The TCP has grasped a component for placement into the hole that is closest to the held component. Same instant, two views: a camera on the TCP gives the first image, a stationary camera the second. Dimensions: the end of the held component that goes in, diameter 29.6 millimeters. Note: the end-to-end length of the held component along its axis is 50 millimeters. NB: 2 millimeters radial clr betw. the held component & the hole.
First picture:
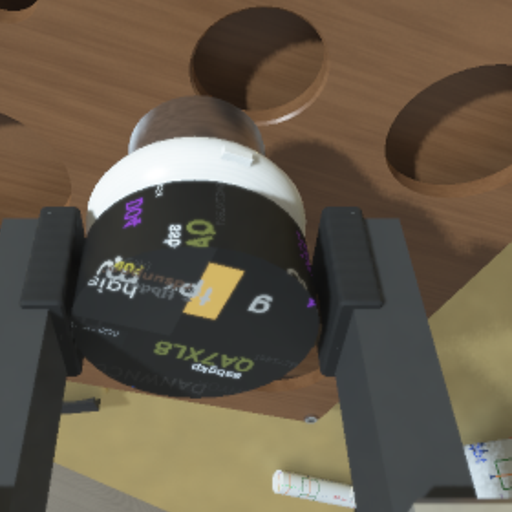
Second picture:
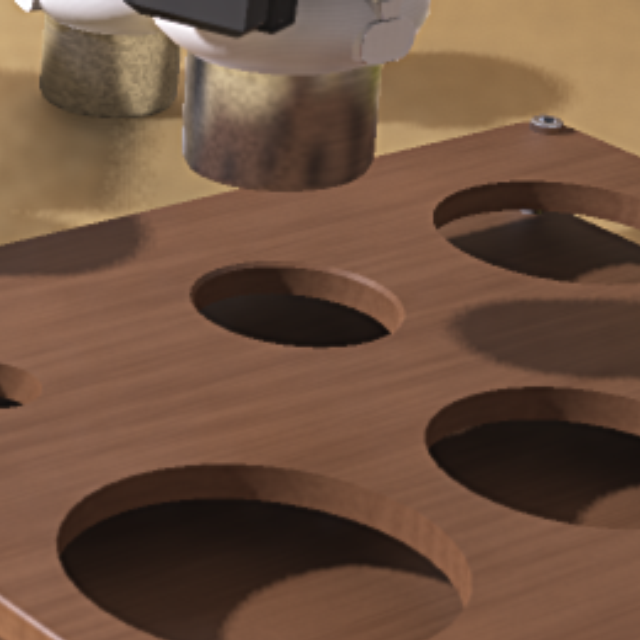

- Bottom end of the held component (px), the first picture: x=196, y=149
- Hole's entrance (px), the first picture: x=259, y=70
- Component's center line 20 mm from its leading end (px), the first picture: x=196, y=211
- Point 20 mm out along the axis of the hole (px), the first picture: x=264, y=121
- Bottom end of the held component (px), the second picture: x=277, y=161
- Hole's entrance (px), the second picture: x=296, y=302
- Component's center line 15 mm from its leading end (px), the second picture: x=283, y=66
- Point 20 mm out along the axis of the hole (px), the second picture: x=312, y=188
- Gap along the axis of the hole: 29.2 mm
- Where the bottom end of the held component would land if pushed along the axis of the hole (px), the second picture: x=254, y=333
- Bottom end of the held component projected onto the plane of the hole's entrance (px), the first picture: x=197, y=73

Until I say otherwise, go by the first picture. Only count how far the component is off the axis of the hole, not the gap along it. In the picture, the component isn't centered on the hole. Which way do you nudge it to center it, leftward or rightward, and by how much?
Rightward, 15.6 mm

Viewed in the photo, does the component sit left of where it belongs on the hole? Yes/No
Yes

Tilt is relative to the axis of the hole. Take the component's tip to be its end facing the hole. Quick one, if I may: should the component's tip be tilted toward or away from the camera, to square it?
Toward

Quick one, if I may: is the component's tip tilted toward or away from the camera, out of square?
Away

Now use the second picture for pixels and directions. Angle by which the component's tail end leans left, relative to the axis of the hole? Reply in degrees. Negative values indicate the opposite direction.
3.2

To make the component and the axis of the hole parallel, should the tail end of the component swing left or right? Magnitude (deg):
3.2° right
